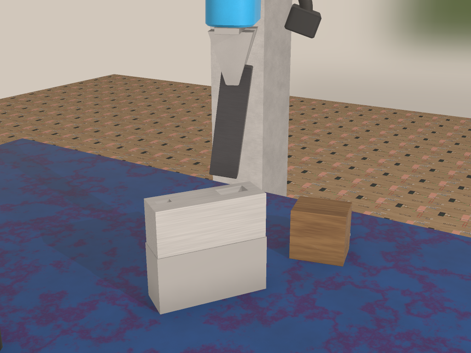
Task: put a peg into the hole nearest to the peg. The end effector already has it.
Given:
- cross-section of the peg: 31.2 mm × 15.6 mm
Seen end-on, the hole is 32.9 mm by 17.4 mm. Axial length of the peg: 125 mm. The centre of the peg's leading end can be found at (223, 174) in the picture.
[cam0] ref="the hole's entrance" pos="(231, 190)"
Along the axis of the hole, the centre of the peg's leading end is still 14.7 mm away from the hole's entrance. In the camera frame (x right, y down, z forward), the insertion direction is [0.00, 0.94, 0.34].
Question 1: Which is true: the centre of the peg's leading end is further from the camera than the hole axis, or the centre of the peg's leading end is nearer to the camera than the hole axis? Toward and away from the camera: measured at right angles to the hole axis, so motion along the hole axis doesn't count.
further
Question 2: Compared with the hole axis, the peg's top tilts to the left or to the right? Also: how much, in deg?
7° right
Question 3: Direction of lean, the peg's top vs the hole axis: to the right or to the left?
right
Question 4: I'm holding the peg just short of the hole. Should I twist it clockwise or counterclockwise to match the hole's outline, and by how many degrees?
Counterclockwise, 31 degrees.
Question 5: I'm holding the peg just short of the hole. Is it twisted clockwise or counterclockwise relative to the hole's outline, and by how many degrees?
Clockwise, 31 degrees.
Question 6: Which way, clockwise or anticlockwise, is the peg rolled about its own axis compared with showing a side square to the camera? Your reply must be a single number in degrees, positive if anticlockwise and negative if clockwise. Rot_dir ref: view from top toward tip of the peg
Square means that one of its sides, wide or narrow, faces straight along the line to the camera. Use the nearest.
-5
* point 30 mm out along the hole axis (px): (231, 164)
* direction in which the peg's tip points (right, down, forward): [-0.13, 0.91, 0.39]
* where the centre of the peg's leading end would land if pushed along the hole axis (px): (223, 186)
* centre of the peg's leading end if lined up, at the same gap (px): (231, 177)
